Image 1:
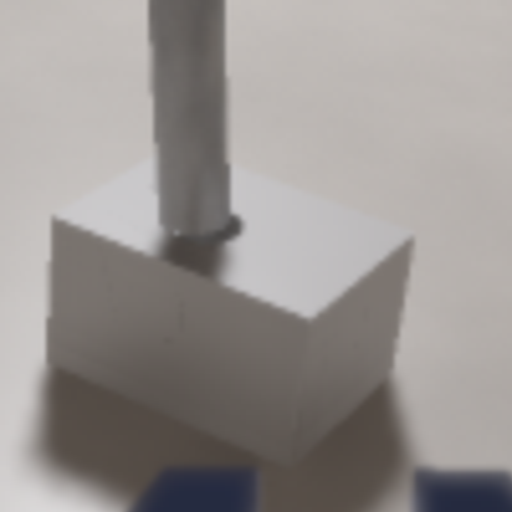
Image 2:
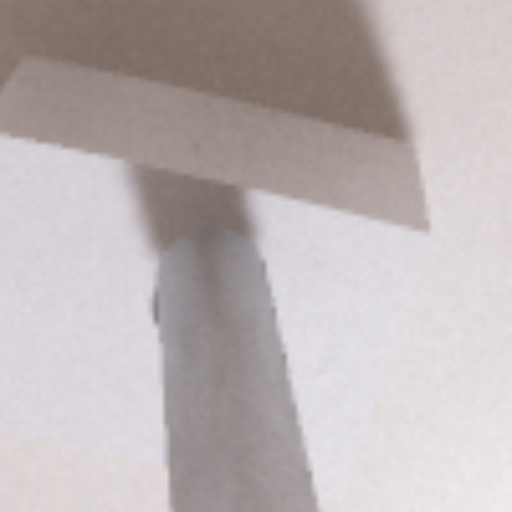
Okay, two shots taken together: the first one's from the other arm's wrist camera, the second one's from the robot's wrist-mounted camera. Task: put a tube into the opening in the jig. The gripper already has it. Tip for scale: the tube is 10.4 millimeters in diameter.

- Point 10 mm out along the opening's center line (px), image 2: (203,355)
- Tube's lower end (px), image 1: (194,218)
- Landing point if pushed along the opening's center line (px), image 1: (193,236)
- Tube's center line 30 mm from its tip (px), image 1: (186,22)
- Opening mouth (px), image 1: (205,223)
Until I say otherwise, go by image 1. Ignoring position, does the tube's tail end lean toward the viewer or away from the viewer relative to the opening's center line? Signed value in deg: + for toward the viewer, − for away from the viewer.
-2
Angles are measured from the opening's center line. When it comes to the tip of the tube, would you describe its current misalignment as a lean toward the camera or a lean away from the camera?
Toward
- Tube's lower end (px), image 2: (211,278)
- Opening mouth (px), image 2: (210,307)
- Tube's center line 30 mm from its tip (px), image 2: (234,440)
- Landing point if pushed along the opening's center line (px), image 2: (213,265)
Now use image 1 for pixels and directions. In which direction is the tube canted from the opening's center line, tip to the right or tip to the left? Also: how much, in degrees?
Right, 7 degrees
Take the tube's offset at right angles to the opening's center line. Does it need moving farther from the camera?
Yes.
